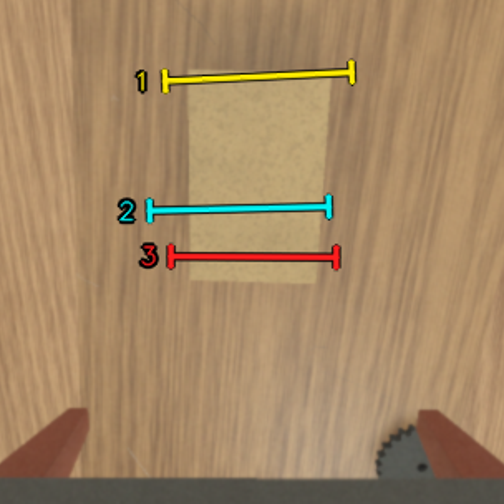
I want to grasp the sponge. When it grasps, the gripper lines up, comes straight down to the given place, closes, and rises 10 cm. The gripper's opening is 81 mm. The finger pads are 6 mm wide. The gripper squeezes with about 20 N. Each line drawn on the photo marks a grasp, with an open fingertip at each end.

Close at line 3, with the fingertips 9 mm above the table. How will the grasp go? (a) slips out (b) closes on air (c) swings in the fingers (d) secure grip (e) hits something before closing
d
